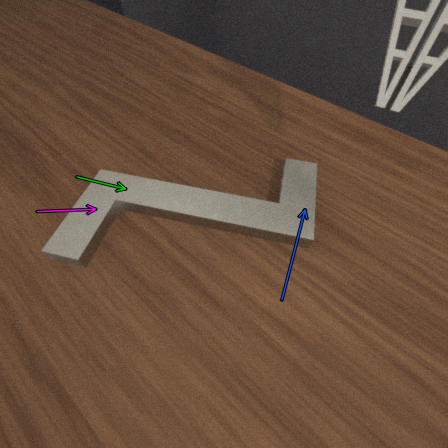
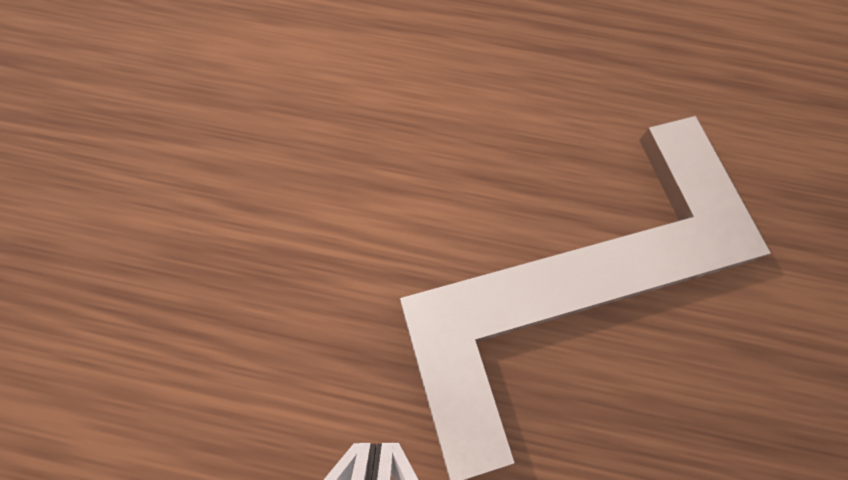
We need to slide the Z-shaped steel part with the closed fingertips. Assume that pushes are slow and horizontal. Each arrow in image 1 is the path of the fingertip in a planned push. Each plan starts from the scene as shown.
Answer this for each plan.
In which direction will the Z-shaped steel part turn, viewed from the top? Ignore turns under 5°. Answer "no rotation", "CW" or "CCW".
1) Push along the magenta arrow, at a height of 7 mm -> no rotation
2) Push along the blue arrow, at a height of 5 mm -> CCW
